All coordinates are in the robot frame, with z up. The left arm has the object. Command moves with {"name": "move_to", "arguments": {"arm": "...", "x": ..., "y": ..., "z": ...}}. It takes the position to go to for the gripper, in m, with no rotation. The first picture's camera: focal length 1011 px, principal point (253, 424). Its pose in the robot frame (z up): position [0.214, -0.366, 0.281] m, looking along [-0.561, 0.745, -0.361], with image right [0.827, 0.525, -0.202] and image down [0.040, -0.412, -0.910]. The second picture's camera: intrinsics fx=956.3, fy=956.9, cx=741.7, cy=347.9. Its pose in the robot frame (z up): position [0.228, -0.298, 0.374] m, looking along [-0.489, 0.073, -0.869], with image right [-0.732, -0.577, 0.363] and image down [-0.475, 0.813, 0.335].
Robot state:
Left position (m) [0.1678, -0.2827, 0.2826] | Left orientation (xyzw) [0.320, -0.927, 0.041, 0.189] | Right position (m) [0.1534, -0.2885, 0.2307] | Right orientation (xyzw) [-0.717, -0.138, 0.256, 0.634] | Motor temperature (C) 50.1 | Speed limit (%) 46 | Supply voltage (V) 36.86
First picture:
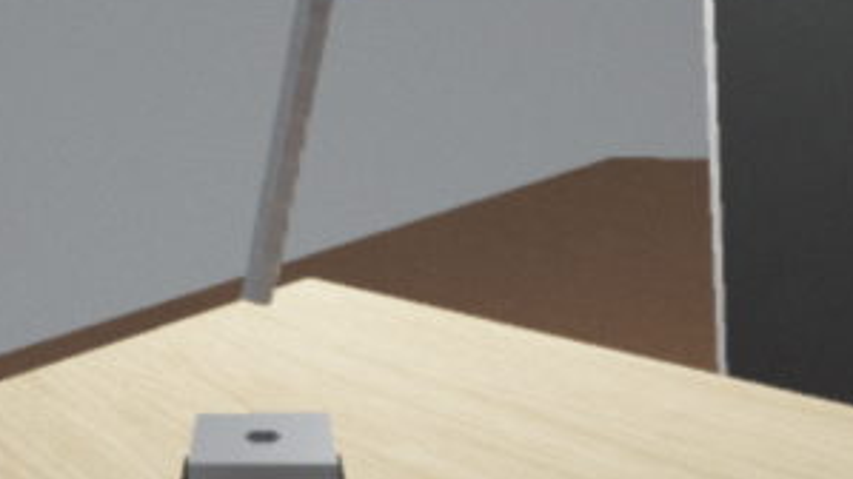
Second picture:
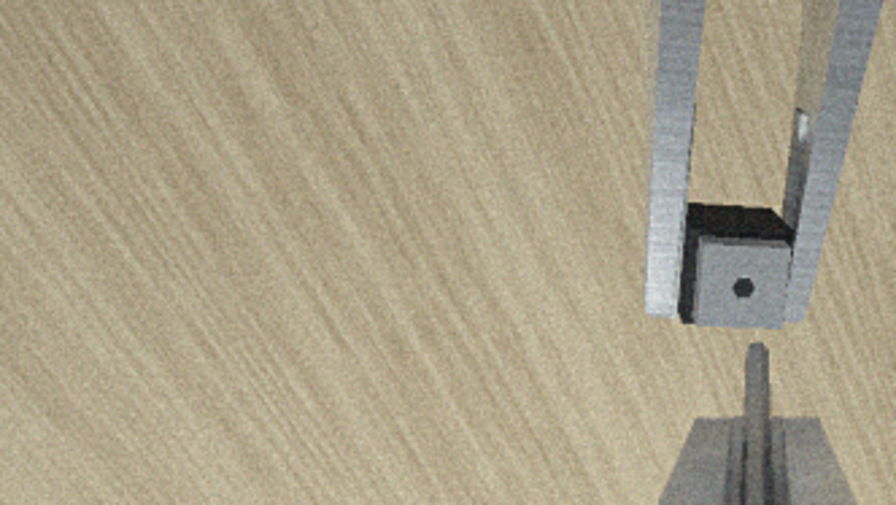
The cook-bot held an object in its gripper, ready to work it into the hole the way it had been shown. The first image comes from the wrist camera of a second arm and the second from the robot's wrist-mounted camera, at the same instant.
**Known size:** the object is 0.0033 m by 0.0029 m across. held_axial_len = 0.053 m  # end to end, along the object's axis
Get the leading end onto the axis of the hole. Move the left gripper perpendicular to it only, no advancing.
{"name": "move_to", "arguments": {"arm": "left", "x": 0.1714, "y": -0.2876, "z": 0.2826}}

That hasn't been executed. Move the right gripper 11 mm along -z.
{"name": "move_to", "arguments": {"arm": "right", "x": 0.1534, "y": -0.2885, "z": 0.2197}}
